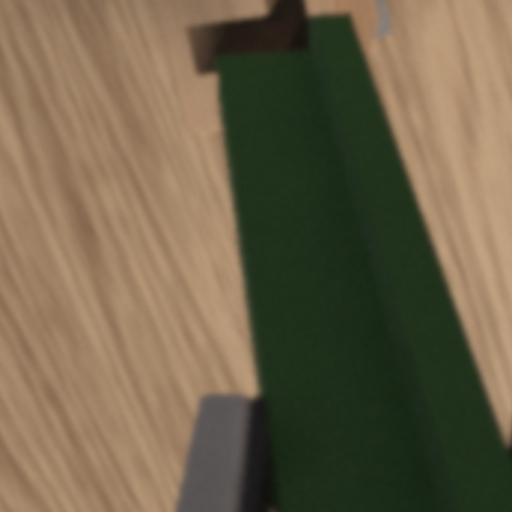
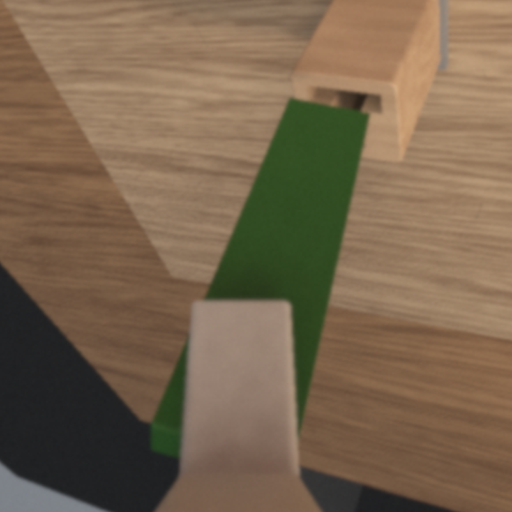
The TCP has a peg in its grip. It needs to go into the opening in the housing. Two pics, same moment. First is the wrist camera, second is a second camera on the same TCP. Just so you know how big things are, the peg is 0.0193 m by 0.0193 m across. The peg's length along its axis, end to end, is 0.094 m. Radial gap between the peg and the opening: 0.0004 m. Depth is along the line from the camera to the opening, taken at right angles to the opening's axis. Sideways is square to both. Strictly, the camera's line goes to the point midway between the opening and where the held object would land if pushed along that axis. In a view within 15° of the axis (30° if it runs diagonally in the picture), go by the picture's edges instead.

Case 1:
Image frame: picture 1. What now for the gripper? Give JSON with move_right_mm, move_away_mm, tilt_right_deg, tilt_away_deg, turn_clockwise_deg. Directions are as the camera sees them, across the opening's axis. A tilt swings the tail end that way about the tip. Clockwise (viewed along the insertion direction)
{"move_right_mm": -6.5, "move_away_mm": 4.6, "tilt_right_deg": -18, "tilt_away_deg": -1, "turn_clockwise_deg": -12}
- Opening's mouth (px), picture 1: (251, 42)
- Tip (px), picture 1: (283, 73)
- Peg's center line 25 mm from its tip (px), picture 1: (305, 168)
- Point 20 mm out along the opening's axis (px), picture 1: (224, 88)
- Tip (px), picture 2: (324, 138)
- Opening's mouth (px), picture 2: (346, 118)
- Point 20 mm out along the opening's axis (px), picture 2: (320, 172)
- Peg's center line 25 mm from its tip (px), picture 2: (305, 198)
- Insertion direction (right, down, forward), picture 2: [0.40, -0.69, 0.61]
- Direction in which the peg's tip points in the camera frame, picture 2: [0.25, -0.51, 0.82]
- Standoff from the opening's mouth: 15.8 mm
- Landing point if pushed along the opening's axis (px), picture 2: (344, 96)
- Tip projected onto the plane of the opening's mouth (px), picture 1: (300, 38)
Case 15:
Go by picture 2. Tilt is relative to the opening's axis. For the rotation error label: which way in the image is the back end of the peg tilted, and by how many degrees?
Right, 4.9°
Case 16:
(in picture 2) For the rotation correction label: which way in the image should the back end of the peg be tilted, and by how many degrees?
Left, 4.9°
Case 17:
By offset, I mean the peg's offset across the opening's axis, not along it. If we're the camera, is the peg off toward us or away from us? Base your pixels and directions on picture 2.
toward us
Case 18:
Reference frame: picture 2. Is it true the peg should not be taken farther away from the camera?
No
